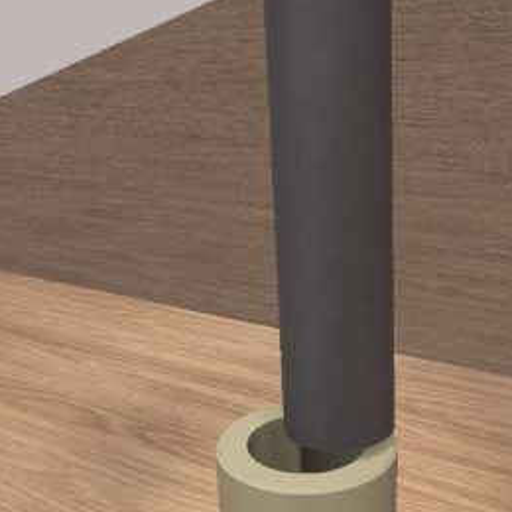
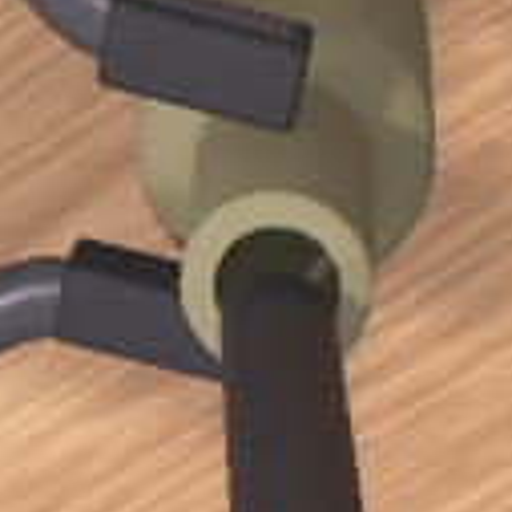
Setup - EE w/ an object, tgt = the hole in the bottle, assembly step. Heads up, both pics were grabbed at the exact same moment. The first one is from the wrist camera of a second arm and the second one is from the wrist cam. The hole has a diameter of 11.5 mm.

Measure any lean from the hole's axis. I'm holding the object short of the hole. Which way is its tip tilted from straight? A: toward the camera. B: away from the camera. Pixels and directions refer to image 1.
A

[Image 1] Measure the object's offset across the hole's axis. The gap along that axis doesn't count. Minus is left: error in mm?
3.2 mm

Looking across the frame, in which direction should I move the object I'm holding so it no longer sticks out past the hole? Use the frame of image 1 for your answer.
To the left.

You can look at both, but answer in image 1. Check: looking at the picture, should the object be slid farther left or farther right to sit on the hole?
Farther left

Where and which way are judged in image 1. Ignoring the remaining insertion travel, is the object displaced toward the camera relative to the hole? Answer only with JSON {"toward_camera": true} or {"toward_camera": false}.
{"toward_camera": false}
